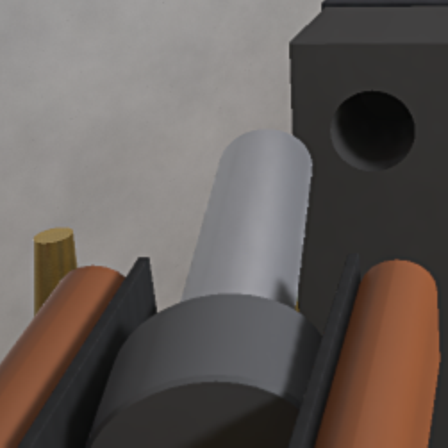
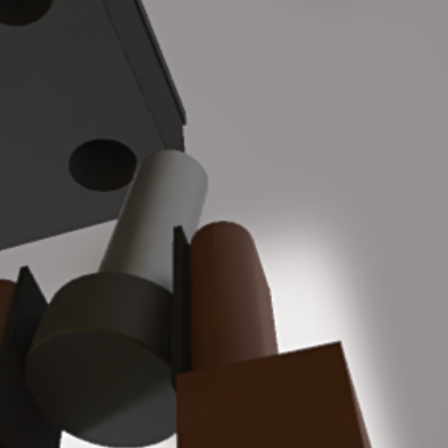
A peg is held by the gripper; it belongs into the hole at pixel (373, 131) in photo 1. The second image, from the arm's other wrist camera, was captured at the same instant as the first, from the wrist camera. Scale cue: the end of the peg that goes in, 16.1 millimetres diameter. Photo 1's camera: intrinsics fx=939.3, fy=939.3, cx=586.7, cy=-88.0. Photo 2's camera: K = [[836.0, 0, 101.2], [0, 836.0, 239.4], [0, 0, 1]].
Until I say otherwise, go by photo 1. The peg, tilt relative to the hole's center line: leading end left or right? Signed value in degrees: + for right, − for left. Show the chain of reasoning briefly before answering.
Leading end at [267, 161]
50 mm back along its center line: [225, 373]
If it were straight, that would be at [155, 309]
The difference has a component of 61.0 px right
At about 7.68 px/mm, that's 61.0 / 7.68 = 7.9 mm
Its back end leans asin(7.9 / 50) = 9° that way, so its leading end points left
=> -9
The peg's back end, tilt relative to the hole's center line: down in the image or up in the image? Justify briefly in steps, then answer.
Leading end at [267, 161]
50 mm back along its center line: [225, 373]
If it were straight, that would be at [155, 309]
The difference has a component of 73.2 px down in the image
At about 7.06 px/mm, that's 73.2 / 7.06 = 10.4 mm
Its back end leans asin(10.4 / 50) = 12° that way, so its leading end points up in the image
=> down
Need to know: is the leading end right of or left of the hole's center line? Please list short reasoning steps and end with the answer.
Leading end at [267, 161], hole at [373, 131]
Gap along the axis ≈ 11.9 mm
Pushed straight in, it lands at [284, 137]
Its miss has a component of 88.4 px left
Scale that way ≈ 5.15 px/mm
Offset = 88.4 / 5.15 = 17.2 mm
=> left
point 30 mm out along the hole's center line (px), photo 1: [340, 195]
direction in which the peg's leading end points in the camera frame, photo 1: [-0.20, -0.33, 0.92]
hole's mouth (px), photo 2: [103, 166]
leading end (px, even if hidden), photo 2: [173, 176]
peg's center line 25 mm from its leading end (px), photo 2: [151, 244]
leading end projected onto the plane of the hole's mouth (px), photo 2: [170, 142]
